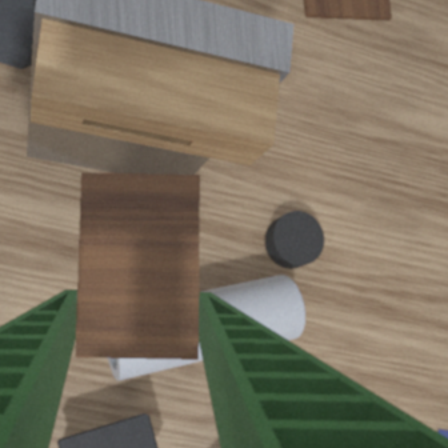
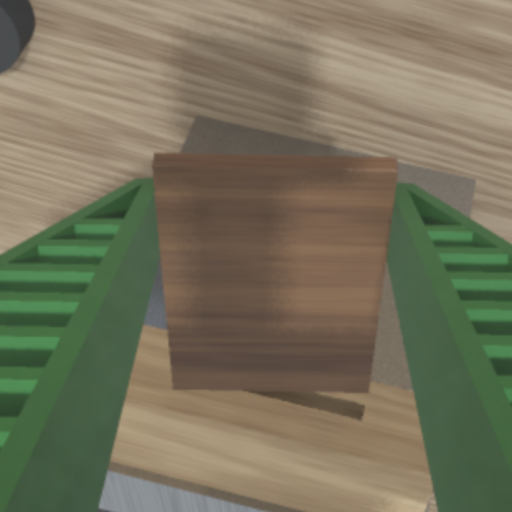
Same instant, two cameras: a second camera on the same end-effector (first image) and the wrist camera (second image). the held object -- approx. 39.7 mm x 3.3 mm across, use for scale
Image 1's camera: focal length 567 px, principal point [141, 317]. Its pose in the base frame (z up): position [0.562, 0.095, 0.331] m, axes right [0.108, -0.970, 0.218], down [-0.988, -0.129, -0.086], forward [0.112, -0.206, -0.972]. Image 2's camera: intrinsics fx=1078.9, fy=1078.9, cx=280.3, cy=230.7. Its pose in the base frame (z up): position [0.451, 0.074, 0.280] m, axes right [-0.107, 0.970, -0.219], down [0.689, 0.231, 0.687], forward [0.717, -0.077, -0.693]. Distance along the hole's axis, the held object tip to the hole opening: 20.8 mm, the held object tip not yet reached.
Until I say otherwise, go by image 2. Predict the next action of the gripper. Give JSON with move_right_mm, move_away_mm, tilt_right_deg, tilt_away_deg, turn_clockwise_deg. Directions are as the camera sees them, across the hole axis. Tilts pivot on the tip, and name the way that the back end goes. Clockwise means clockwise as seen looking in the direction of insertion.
{"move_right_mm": 1.3, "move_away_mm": 14.0, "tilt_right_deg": 5, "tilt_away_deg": 1, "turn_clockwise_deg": 12}

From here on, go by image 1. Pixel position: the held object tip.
[140, 175]

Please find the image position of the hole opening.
[138, 133]

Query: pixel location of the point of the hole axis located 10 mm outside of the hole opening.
[135, 159]

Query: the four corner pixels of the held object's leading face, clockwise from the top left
[81, 172], [199, 174], [198, 178], [82, 175]

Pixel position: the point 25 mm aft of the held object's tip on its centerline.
[139, 247]

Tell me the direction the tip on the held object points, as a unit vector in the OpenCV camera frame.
[0.02, -0.99, 0.11]

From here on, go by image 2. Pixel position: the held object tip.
[271, 385]

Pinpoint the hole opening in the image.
[276, 390]

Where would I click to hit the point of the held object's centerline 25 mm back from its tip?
[272, 306]

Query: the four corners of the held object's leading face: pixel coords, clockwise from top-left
[174, 376], [367, 380], [368, 393], [172, 390]

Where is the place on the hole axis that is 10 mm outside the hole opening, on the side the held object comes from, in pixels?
[280, 363]

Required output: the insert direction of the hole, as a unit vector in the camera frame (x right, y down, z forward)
[-0.11, 0.69, 0.72]

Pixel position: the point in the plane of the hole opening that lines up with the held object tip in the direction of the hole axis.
[261, 441]

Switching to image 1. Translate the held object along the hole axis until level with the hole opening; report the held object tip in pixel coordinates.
[147, 116]
